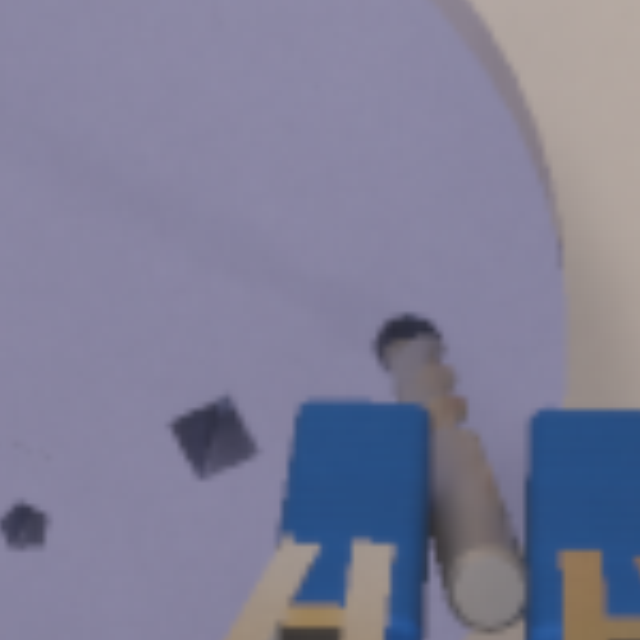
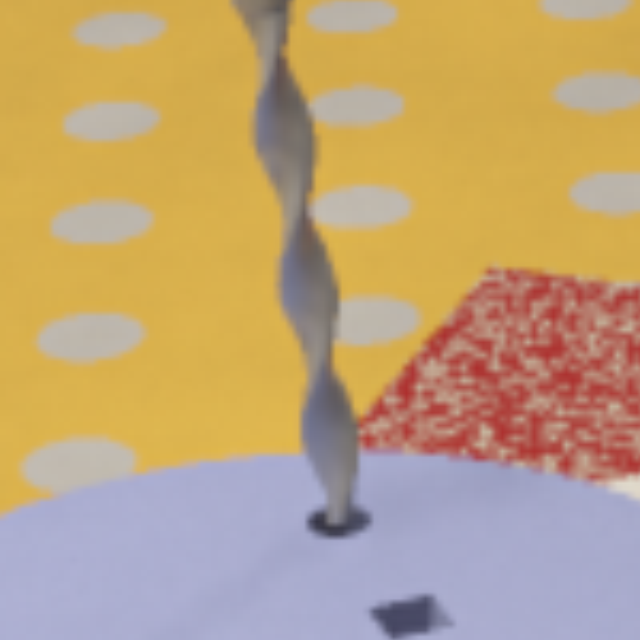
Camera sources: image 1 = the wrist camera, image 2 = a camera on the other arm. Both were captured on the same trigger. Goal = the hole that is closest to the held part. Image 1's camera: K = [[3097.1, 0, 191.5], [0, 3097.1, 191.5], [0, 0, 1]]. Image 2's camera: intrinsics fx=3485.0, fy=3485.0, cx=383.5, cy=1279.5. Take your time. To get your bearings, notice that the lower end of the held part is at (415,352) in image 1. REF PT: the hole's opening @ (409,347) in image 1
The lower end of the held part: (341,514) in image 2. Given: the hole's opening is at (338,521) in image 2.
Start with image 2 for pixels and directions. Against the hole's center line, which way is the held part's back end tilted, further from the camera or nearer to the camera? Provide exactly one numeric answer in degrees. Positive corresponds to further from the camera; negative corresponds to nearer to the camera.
6
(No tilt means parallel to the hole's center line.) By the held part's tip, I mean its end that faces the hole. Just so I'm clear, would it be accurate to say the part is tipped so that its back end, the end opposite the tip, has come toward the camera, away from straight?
No
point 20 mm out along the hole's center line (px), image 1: (400,427)
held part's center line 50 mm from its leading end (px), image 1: (462,505)
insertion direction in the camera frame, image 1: [0.10, -0.22, 0.97]
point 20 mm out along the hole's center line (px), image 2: (322,275)
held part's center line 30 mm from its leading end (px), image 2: (282,125)
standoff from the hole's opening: 0.3 mm
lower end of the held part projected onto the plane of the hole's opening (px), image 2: (342,518)
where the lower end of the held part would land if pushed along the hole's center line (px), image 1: (415,350)
